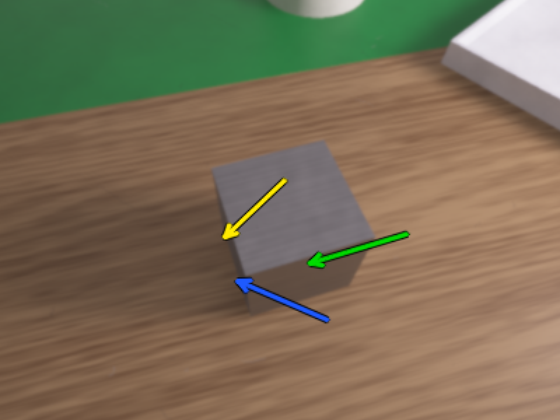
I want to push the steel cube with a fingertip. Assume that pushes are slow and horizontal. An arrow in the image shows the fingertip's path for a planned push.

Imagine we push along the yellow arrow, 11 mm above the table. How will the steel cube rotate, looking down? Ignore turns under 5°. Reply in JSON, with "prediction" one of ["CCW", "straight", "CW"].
{"prediction": "CCW"}
